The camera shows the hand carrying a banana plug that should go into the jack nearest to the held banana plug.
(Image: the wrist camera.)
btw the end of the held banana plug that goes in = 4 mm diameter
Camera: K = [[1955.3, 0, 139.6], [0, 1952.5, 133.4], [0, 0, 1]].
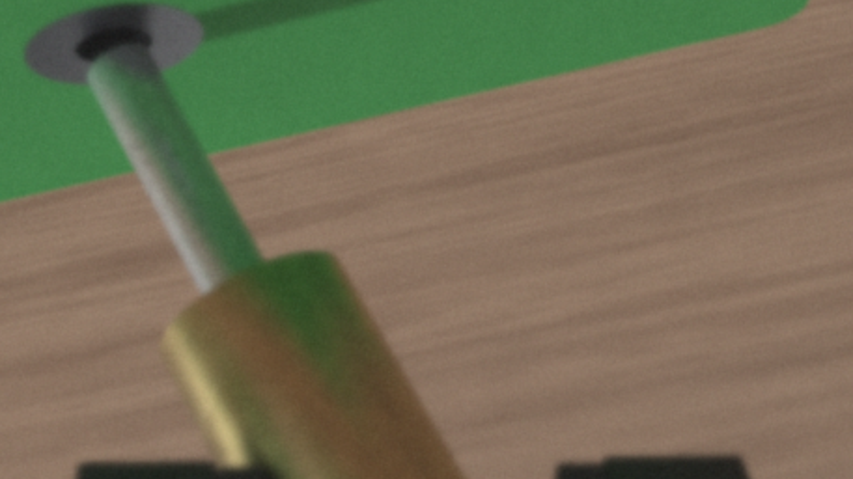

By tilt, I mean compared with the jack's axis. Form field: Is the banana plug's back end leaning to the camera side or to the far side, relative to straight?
The back end leans 7° to the camera side.

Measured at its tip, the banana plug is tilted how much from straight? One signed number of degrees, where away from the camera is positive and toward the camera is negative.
+7°

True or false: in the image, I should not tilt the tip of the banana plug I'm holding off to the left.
True

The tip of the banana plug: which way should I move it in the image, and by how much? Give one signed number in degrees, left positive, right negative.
-17°
